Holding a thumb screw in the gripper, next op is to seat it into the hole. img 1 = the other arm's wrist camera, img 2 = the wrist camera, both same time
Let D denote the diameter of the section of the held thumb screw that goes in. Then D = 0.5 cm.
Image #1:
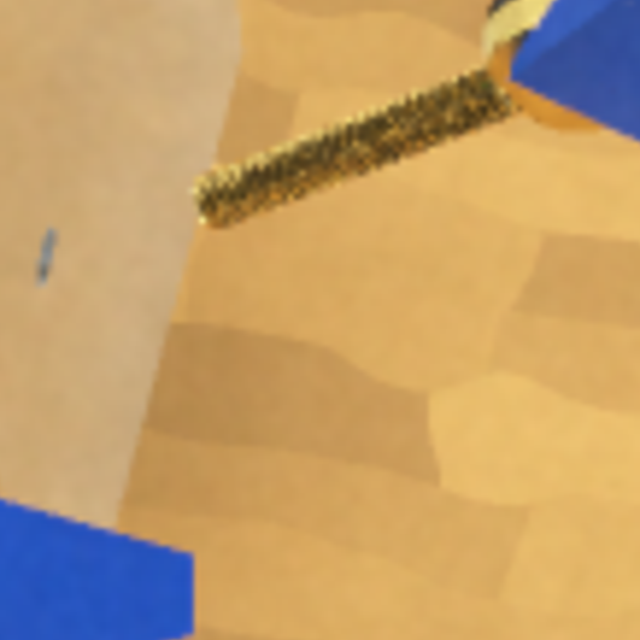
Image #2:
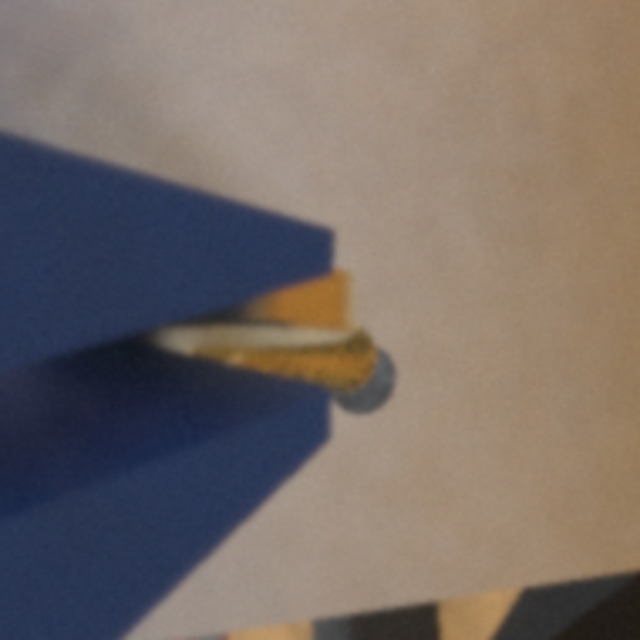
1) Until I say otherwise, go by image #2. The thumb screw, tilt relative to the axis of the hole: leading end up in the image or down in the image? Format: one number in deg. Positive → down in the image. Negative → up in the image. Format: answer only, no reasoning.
+17

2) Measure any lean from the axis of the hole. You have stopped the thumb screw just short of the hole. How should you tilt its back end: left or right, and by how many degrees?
Right, 29°

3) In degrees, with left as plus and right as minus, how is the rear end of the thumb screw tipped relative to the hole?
+29°

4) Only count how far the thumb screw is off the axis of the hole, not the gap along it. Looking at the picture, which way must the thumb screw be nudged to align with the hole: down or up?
Down
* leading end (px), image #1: (206, 203)
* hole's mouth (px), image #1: (46, 257)
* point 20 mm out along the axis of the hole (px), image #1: (277, 301)
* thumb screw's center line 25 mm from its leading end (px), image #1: (470, 101)
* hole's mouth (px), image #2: (362, 379)
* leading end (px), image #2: (343, 356)
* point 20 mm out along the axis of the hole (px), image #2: (453, 451)
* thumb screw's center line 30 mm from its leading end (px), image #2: (212, 316)
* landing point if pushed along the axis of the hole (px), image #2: (293, 318)
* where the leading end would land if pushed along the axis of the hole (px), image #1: (55, 175)

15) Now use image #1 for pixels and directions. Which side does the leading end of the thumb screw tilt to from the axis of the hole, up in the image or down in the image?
down

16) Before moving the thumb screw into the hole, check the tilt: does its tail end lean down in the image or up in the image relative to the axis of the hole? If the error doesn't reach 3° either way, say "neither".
up
